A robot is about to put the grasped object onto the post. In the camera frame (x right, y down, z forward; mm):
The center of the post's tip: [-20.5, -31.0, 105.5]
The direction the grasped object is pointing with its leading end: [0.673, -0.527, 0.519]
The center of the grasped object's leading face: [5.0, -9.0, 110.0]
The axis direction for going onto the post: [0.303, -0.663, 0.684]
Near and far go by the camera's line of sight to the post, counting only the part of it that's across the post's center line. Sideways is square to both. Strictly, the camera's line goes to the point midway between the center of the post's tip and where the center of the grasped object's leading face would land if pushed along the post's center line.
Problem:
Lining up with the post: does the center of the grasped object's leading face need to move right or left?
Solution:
Left

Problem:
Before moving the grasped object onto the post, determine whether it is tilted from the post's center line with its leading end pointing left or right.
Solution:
Right

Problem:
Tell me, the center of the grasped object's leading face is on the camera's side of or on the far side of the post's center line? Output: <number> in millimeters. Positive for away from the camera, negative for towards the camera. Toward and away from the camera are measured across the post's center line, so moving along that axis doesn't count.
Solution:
+2

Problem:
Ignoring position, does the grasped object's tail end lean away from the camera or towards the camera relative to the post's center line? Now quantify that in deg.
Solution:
Away, 14 degrees
